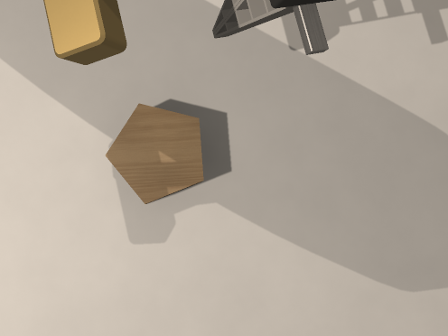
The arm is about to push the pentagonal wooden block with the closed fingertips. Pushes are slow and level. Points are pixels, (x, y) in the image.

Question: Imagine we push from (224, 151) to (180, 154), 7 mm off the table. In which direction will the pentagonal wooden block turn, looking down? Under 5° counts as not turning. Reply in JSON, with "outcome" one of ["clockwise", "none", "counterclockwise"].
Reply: {"outcome": "none"}
